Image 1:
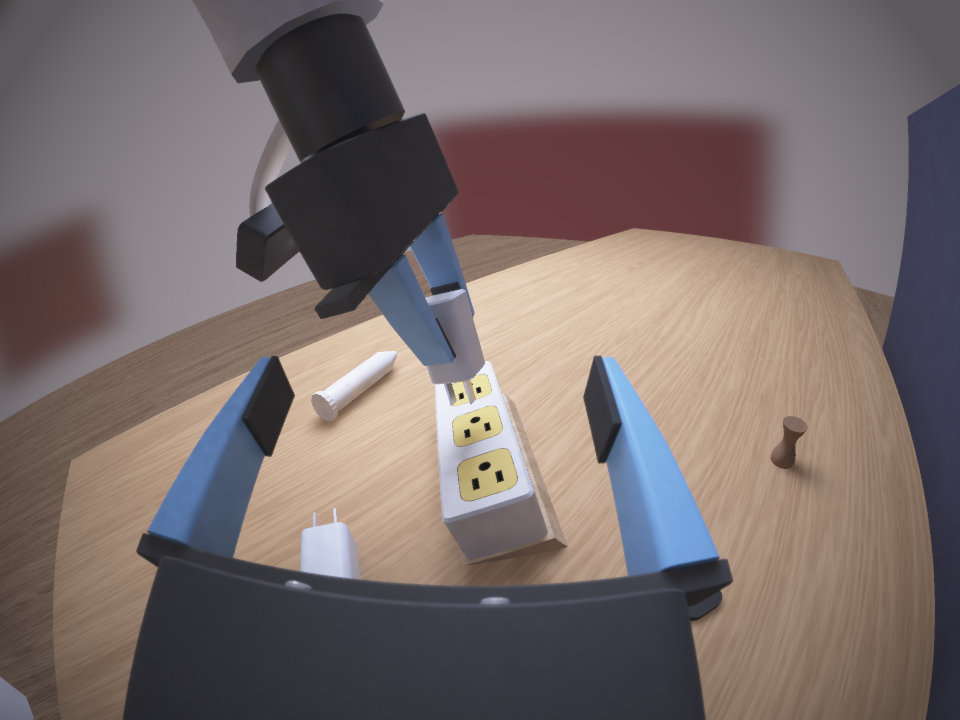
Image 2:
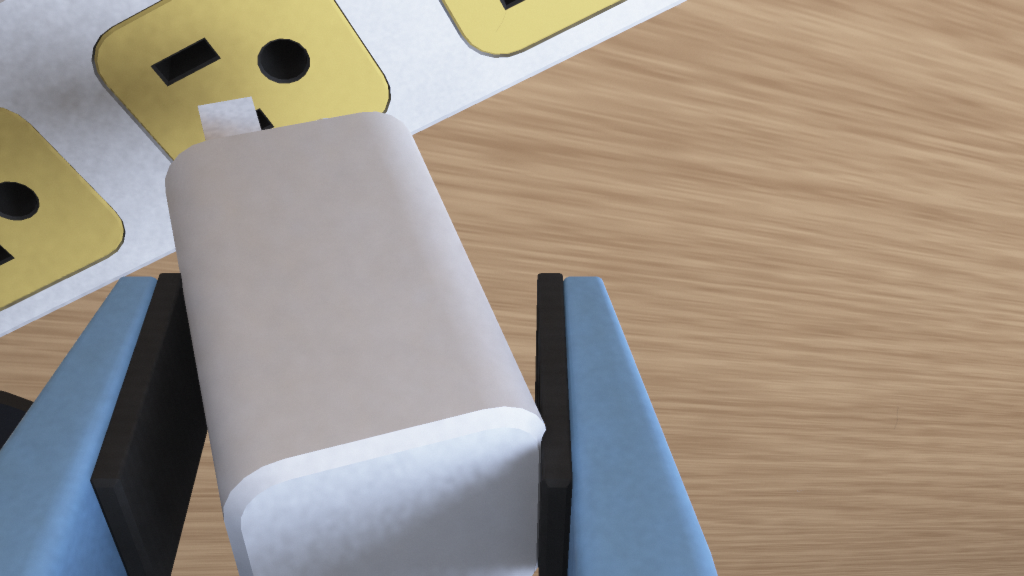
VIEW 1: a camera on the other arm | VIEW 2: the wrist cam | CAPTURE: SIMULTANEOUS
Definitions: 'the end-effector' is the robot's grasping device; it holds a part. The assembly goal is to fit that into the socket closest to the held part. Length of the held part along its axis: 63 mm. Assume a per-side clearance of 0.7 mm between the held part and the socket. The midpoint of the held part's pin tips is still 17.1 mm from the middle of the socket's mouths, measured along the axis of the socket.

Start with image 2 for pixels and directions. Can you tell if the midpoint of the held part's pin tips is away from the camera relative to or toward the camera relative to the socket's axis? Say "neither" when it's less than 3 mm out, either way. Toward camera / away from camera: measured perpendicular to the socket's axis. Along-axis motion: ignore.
neither
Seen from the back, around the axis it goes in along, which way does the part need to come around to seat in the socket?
Counterclockwise
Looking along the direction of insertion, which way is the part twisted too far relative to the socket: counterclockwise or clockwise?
clockwise
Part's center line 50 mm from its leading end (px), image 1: (443, 319)
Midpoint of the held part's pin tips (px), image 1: (466, 399)
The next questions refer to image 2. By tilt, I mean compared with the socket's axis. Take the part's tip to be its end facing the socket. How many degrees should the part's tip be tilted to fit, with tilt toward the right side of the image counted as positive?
9.4°
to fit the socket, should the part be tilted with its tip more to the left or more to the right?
right
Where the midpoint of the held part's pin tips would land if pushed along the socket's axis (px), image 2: (275, 67)
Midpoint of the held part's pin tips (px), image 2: (275, 140)
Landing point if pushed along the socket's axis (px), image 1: (475, 421)
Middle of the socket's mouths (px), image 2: (246, 80)
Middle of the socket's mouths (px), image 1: (476, 425)
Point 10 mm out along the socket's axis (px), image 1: (471, 412)
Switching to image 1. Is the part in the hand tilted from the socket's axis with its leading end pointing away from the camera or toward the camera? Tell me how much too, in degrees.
Toward, 8.1°
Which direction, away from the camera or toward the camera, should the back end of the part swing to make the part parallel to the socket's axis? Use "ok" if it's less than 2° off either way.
Toward
